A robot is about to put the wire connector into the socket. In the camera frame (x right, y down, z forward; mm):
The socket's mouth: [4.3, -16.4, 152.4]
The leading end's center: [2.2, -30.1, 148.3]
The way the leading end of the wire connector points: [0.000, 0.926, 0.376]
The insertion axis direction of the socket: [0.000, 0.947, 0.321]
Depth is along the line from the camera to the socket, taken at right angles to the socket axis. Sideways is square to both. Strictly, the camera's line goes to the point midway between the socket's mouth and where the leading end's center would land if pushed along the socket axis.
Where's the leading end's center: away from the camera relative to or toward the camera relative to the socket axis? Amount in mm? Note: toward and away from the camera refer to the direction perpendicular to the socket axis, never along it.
away, 0.4 mm

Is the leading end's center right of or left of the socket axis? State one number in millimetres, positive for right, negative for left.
-2.1

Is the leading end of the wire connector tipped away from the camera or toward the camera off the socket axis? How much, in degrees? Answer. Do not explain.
away, 3°
